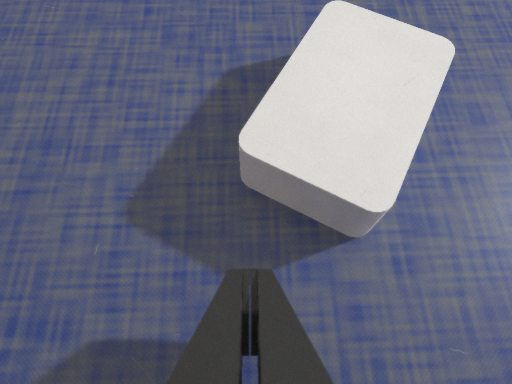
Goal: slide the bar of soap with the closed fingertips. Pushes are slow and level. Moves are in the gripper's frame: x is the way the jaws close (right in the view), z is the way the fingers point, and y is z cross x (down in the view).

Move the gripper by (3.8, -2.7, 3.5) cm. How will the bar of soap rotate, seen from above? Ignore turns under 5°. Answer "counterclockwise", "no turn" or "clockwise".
counterclockwise

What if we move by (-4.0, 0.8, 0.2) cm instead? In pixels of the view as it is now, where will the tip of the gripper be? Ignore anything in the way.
(132, 301)
